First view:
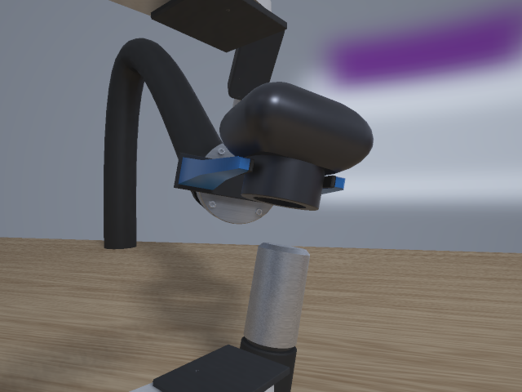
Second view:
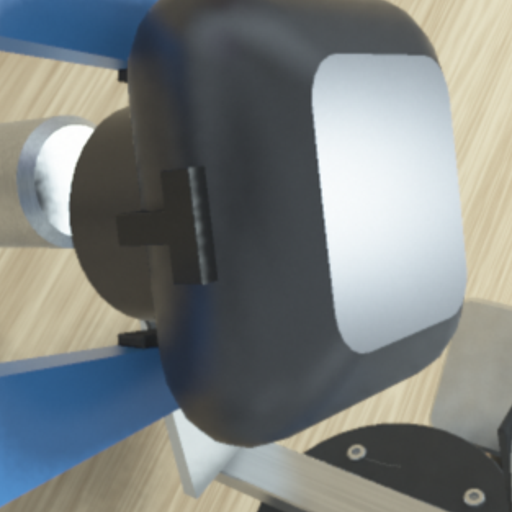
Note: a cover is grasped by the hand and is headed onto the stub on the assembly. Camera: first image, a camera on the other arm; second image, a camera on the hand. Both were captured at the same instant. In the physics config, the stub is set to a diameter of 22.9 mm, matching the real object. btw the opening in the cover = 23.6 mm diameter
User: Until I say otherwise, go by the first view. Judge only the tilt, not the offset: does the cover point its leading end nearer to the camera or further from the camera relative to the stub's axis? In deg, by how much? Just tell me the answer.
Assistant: 1 degree nearer
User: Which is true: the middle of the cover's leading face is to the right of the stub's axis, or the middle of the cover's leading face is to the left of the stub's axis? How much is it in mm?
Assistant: 5.3 mm left
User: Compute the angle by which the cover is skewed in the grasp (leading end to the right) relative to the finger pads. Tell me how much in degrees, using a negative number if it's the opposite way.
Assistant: -3
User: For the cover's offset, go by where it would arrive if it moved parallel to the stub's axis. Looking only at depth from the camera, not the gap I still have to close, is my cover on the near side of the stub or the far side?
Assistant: It's on the near side.
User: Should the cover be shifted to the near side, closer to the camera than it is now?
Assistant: No
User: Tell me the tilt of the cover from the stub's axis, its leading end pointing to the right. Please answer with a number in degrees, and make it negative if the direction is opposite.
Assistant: -1
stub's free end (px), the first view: (284, 245)
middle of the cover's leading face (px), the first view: (279, 202)
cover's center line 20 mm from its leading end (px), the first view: (287, 158)
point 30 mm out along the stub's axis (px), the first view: (295, 178)
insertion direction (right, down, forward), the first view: [-0.17, 0.98, -0.09]
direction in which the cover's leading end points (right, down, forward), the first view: [-0.19, 0.98, -0.11]
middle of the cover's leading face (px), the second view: (154, 212)
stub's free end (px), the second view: (80, 181)
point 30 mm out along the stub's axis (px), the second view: (209, 173)
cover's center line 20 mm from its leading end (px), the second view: (250, 205)
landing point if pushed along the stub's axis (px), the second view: (80, 214)
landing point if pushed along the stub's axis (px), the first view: (272, 244)
